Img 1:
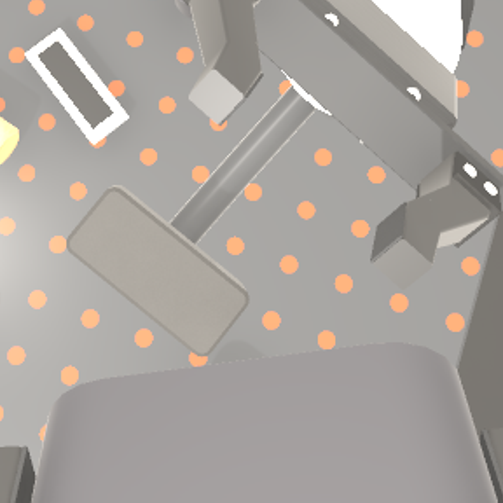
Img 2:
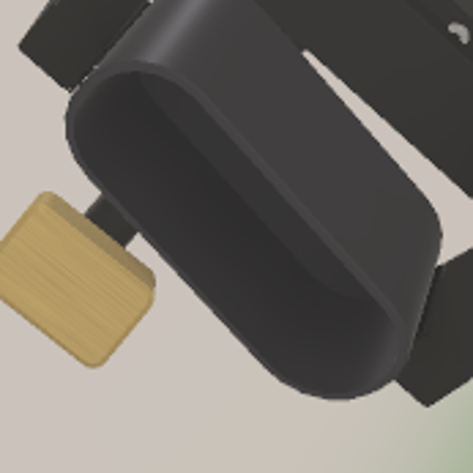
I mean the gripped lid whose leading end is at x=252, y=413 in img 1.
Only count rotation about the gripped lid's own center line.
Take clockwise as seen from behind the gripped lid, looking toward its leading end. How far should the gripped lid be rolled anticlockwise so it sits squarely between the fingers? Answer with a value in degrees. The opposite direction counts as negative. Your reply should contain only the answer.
-8
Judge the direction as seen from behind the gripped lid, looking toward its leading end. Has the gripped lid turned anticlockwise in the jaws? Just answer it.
yes
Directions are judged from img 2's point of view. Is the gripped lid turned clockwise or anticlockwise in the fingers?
clockwise
